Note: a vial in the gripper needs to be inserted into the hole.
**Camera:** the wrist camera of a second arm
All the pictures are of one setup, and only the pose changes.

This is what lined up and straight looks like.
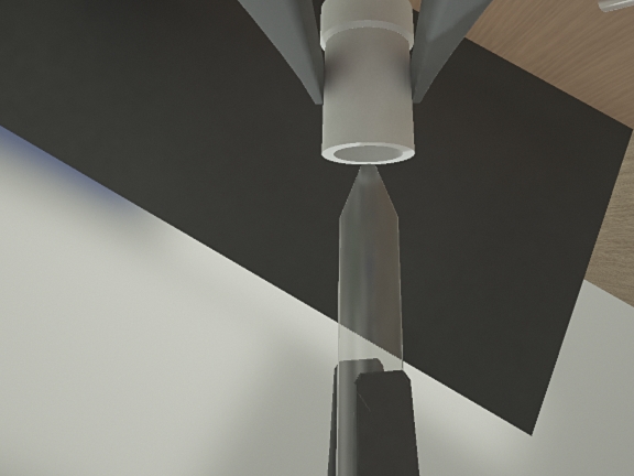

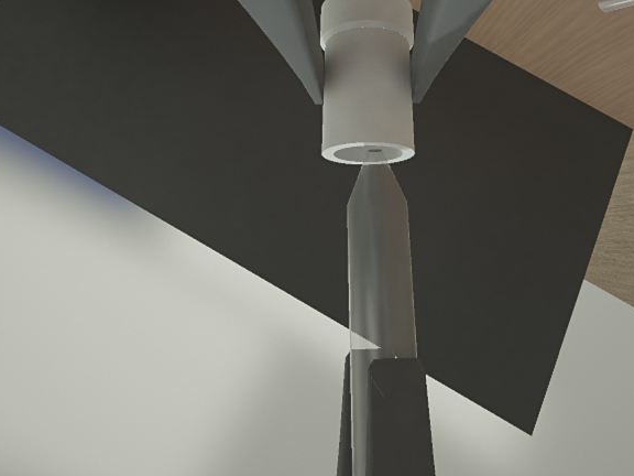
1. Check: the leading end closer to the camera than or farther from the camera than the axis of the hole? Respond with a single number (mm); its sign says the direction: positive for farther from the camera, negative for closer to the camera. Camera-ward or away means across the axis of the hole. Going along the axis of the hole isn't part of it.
-5.4
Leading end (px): (375, 150)
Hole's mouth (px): (368, 154)

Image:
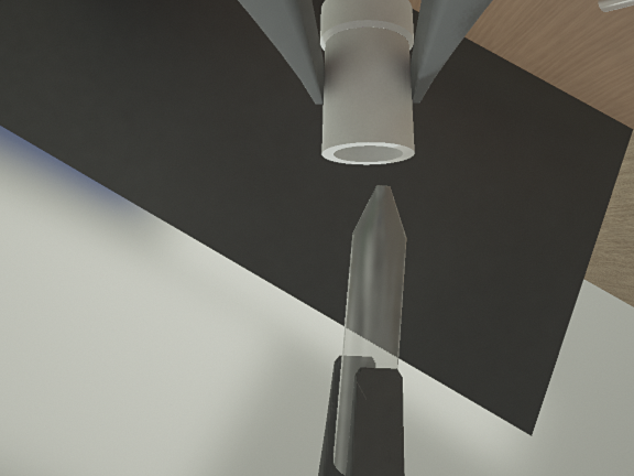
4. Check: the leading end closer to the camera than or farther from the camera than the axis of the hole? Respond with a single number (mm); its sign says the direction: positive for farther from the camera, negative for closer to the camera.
9.6
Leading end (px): (383, 185)
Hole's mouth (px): (368, 154)

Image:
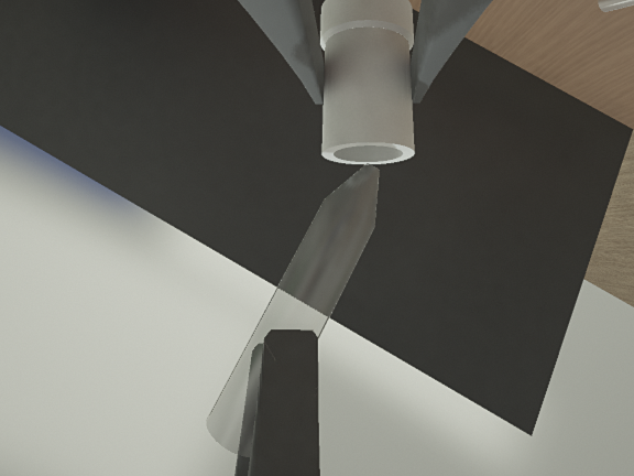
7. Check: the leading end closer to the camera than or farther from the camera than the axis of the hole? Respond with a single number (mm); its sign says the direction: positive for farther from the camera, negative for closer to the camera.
1.8
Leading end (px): (373, 166)
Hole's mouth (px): (368, 154)

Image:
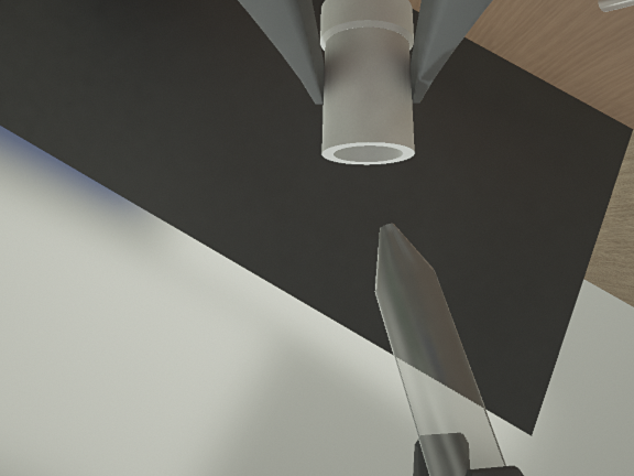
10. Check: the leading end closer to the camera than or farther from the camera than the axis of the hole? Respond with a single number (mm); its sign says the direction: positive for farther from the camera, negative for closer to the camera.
-0.6
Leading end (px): (386, 226)
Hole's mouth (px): (368, 154)

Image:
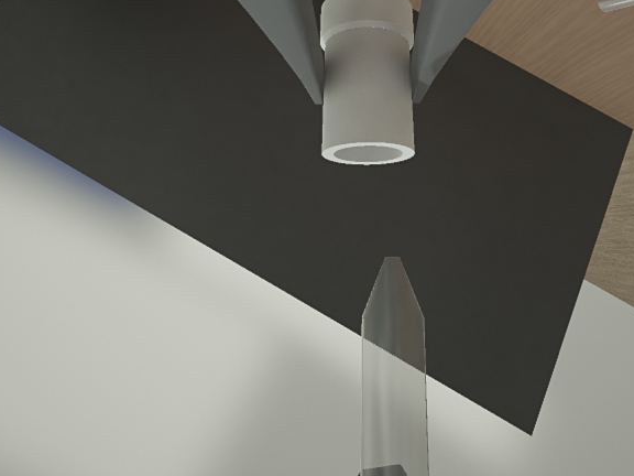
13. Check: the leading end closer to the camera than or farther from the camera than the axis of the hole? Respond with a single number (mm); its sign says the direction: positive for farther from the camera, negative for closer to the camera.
2.1
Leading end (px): (392, 257)
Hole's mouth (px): (368, 154)

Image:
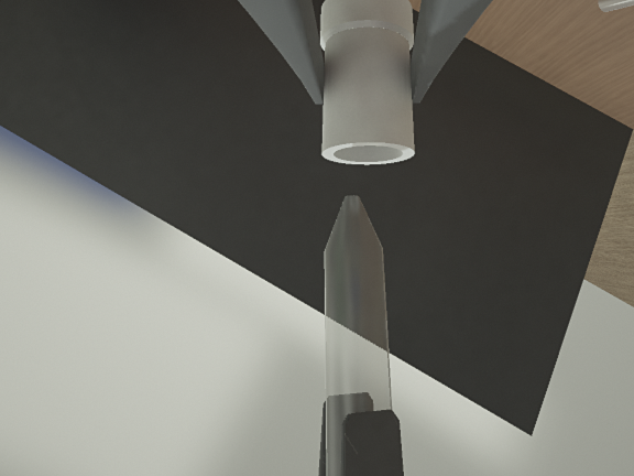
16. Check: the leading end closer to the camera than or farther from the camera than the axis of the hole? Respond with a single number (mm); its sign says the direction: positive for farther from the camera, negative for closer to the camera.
3.9
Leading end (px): (351, 196)
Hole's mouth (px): (368, 154)

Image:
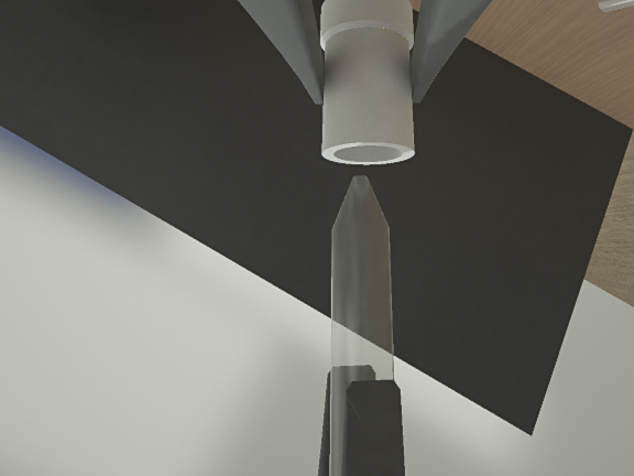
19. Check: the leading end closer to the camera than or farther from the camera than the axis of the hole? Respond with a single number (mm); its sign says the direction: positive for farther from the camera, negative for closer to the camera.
3.9
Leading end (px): (360, 176)
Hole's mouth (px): (368, 154)
